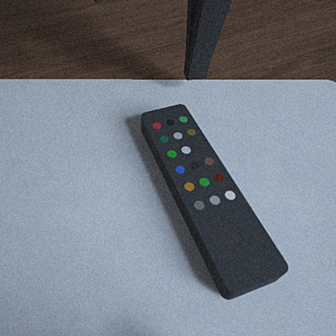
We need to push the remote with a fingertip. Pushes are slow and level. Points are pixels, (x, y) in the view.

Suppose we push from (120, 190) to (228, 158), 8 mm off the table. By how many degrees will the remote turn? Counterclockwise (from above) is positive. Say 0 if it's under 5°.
-41
